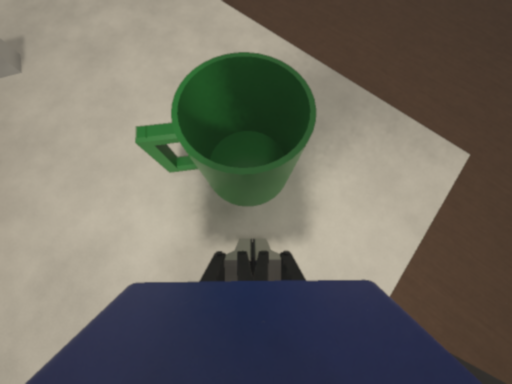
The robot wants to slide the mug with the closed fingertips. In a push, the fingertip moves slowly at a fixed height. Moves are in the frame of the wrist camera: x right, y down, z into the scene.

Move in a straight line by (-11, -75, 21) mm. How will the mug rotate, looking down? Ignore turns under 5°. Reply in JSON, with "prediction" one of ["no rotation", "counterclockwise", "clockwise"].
{"prediction": "no rotation"}
